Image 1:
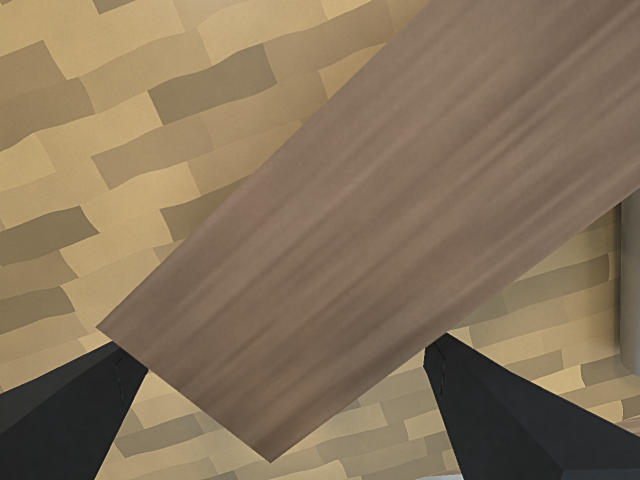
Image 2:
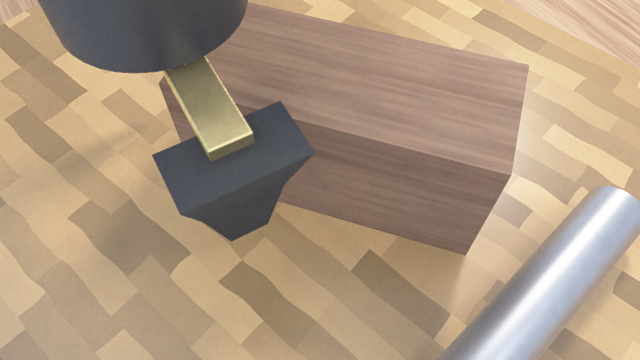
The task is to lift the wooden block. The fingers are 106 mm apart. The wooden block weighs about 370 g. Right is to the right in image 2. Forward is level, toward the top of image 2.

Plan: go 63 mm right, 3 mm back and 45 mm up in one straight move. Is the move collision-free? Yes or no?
No
